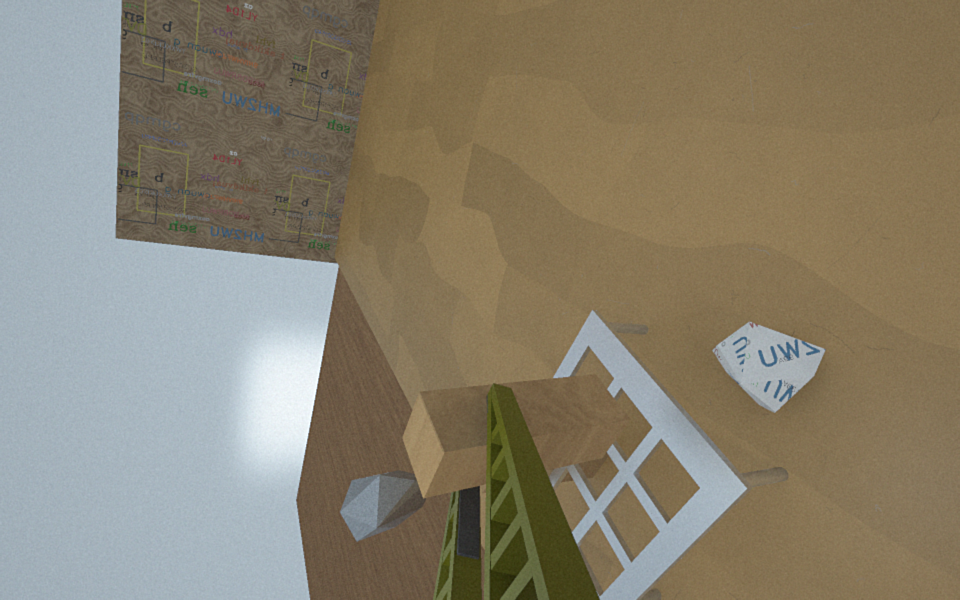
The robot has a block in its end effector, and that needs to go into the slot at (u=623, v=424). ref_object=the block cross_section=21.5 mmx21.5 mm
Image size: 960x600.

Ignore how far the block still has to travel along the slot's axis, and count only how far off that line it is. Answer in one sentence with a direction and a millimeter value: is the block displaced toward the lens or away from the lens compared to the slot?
It is displaced 17 mm toward the lens.
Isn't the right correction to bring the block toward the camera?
No
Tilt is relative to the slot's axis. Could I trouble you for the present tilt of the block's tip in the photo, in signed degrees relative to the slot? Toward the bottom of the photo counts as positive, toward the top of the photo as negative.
-4°
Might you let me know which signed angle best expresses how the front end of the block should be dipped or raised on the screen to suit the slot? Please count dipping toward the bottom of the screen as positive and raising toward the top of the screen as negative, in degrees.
+4°
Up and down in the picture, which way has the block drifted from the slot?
Up
